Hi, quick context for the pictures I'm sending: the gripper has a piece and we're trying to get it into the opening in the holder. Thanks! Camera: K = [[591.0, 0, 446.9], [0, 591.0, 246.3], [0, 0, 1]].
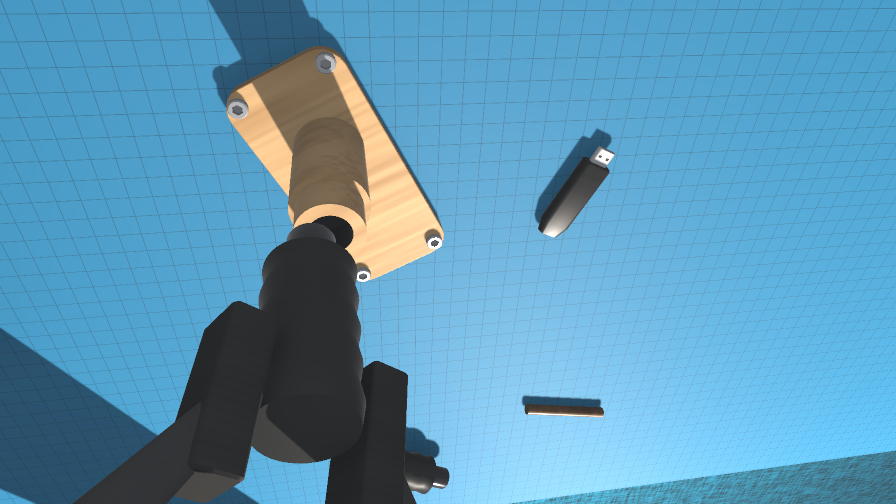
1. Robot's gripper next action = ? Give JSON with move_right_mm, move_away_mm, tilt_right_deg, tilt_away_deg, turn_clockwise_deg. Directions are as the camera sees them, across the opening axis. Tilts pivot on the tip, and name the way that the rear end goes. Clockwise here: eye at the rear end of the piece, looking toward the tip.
{"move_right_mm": 5.0, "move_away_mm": 15.3, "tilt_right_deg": 0, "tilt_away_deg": 0, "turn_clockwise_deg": 0}
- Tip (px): (311, 241)
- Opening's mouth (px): (330, 234)
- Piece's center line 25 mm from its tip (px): (309, 311)
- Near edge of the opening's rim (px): (330, 215)
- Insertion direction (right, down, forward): [-0.16, -0.60, 0.78]
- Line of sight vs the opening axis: 36 degrees
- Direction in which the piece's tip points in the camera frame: [-0.16, -0.60, 0.78]
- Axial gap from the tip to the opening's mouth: 24.0 mm
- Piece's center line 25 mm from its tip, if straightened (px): (309, 311)
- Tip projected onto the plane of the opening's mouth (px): (313, 190)
